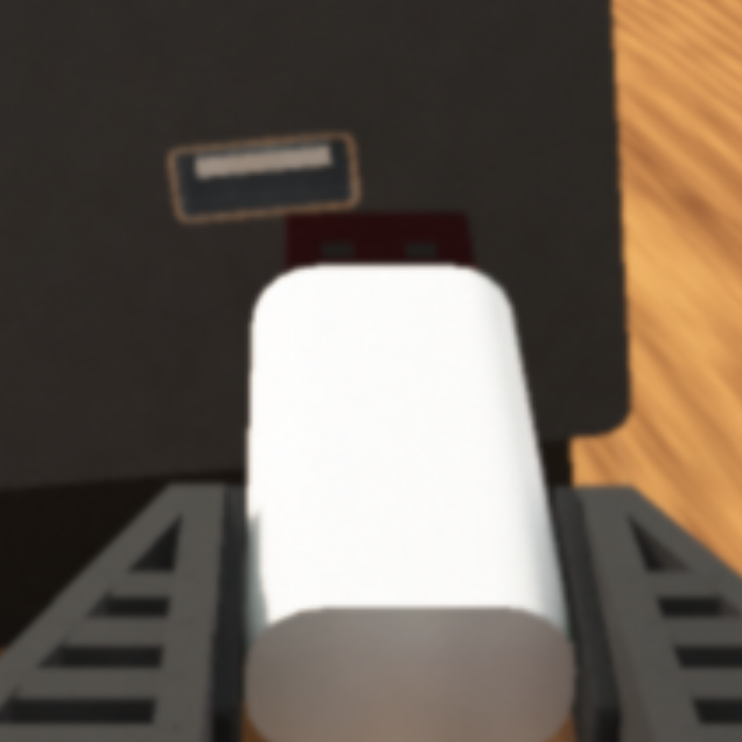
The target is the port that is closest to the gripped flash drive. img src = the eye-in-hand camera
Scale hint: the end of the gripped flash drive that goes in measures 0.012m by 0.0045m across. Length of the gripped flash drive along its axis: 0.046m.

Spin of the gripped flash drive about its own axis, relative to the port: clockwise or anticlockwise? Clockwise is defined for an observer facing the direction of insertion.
Clockwise
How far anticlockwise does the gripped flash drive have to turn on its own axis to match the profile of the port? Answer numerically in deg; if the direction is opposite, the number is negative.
6
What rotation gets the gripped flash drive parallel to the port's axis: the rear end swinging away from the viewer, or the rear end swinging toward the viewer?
Toward
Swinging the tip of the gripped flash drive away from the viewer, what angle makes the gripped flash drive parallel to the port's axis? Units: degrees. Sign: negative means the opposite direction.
4
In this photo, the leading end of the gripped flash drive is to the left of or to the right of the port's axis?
Right
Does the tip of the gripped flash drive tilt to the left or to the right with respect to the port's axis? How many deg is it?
1° left
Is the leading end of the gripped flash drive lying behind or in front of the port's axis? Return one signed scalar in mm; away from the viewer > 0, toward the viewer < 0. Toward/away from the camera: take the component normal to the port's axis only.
-0.8
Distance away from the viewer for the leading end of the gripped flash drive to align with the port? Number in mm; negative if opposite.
0.8
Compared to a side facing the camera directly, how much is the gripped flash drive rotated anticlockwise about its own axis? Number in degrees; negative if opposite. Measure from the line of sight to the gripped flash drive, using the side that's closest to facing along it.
-5
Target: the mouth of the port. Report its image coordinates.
[264, 177]
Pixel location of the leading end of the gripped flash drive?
[375, 240]
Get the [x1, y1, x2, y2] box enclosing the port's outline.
[173, 137, 353, 217]
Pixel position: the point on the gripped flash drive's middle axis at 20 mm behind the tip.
[387, 399]
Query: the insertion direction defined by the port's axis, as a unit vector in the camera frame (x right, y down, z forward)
[0.01, -0.41, 0.91]
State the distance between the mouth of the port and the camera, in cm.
15.4 cm
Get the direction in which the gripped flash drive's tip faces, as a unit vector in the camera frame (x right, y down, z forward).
[-0.01, -0.47, 0.89]
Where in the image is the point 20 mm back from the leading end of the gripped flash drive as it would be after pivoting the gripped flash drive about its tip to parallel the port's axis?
[383, 380]
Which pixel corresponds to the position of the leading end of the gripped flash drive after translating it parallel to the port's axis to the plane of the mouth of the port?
[372, 169]
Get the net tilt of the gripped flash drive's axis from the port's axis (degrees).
4
